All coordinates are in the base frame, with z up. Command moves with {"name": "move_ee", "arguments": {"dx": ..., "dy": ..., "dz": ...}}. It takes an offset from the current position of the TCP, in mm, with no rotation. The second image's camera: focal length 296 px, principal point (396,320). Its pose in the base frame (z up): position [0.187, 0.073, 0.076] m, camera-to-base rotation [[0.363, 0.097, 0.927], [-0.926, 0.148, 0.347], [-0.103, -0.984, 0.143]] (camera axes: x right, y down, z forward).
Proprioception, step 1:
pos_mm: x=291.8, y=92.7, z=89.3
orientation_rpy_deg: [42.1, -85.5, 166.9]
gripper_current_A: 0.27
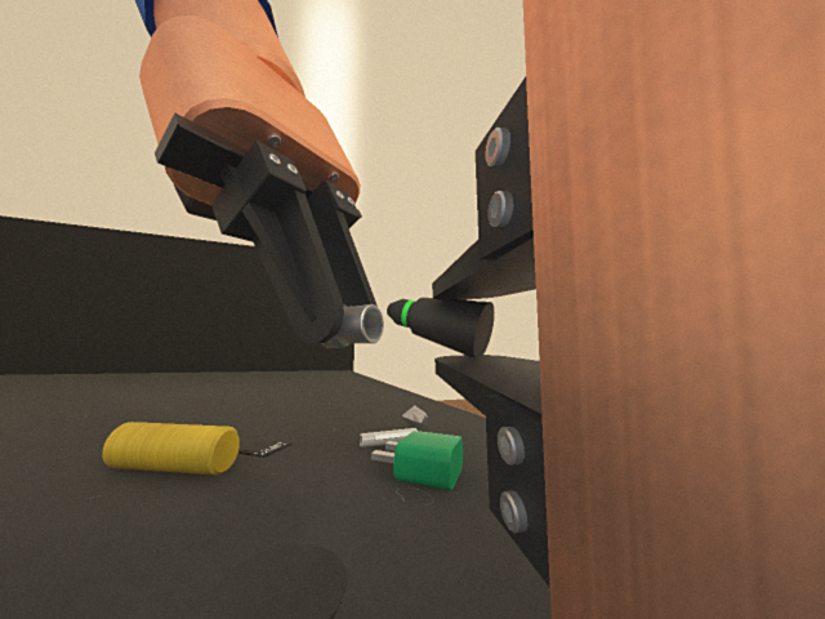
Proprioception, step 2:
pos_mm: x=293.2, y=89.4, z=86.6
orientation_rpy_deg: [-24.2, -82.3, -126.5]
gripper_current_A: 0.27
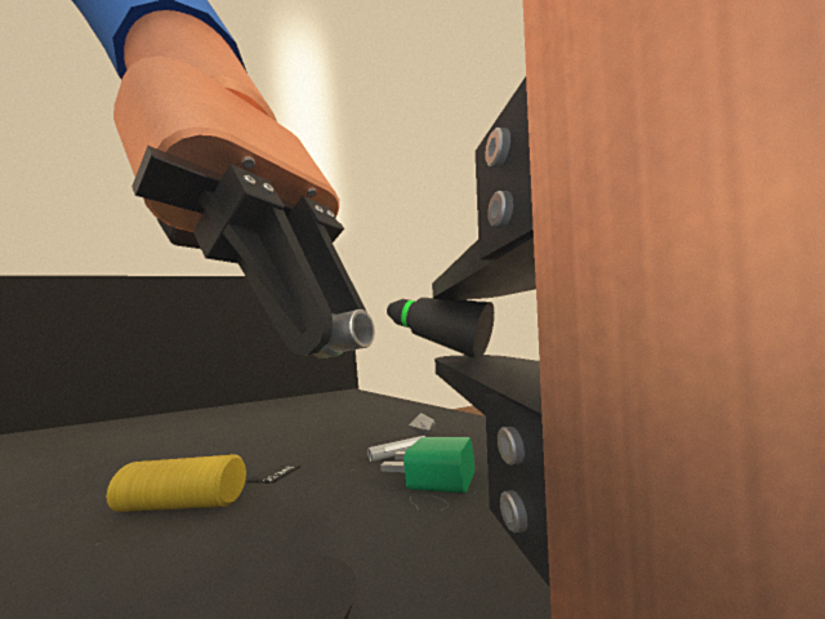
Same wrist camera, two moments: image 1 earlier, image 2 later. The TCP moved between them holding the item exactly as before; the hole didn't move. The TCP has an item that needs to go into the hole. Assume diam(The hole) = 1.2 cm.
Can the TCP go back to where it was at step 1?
{"name": "move_ee", "arguments": {"dx": -1.4, "dy": 3.3, "dz": 2.7}}
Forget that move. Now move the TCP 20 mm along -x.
{"name": "move_ee", "arguments": {"dx": -20.0, "dy": 0.0, "dz": 0.0}}
